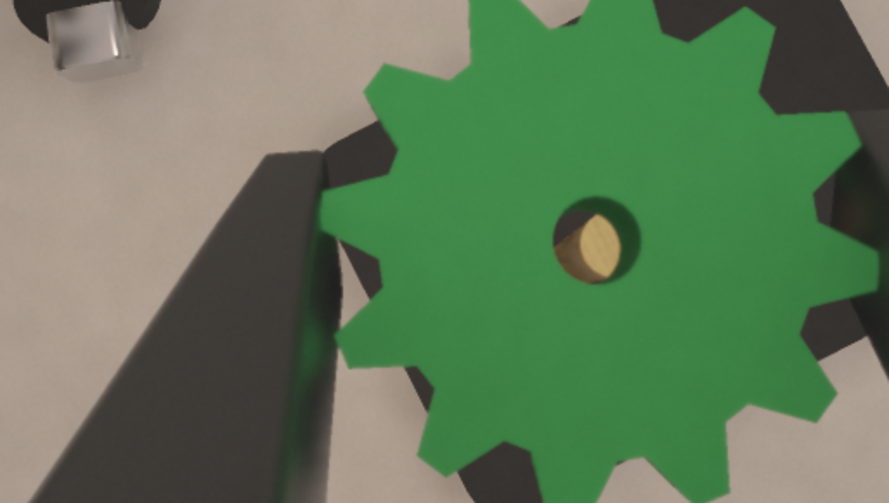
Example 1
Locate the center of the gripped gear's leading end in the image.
(580, 249)

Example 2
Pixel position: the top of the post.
(614, 243)

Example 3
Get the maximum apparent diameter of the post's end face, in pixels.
68 px

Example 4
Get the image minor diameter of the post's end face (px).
67 px

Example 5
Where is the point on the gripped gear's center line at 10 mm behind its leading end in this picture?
(589, 244)

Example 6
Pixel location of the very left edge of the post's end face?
(580, 243)

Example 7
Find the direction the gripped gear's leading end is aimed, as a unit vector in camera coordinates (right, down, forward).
[0.04, 0.07, 1.00]

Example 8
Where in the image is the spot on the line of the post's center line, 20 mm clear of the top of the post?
(636, 234)

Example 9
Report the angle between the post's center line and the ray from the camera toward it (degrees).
6.3°

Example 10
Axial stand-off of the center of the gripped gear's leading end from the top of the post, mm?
Can't tell exactly from nearly end-on: roughly 0 to 14 mm. A side view would settle it.

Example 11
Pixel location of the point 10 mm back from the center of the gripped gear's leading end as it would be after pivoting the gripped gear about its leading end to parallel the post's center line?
(589, 244)

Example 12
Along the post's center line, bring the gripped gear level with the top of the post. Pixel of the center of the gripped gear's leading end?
(573, 252)

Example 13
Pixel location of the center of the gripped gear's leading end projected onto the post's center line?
(624, 239)

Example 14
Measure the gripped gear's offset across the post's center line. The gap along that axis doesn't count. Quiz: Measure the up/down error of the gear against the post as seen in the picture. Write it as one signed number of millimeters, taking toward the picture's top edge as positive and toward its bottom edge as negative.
-1.0 mm

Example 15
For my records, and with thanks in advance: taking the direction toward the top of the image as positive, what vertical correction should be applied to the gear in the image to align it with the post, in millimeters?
+1.0 mm
